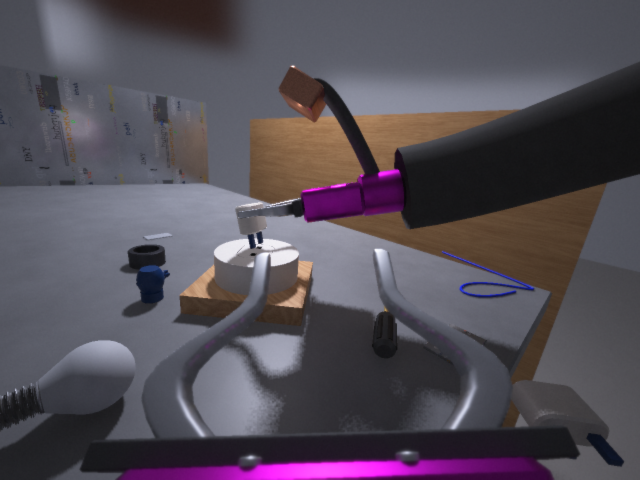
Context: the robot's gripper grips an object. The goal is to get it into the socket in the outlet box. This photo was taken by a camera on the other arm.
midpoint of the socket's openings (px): (256, 250)
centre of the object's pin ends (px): (257, 245)
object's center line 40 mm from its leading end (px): (249, 207)
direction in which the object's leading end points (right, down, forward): [0.15, 0.97, 0.19]
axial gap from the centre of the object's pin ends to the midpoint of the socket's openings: 4.5 mm
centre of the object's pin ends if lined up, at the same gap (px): (256, 246)
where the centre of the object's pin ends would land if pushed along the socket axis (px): (257, 249)
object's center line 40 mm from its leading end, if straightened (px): (257, 207)
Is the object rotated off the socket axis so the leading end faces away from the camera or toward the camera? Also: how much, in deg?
toward, 9°
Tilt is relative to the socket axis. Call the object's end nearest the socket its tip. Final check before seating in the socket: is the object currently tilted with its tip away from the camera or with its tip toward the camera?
It is tilted with its tip 9° toward the camera.
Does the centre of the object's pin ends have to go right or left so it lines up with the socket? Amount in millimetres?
left, 0.8 mm
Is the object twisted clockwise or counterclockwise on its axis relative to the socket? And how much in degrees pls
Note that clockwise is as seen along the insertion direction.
clockwise, 5°
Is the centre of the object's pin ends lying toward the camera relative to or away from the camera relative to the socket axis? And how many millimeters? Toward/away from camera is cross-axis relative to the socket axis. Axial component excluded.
Unclear from this view: somewhere between 1.0 mm away and 14.0 mm away. A closer look or another angle would help.
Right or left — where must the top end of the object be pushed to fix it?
It must be pushed to the right.
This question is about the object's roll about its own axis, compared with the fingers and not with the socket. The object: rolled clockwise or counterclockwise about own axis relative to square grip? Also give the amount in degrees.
clockwise, 5°
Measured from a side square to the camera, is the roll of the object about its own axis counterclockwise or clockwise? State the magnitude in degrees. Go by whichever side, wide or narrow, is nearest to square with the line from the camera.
clockwise, 23°
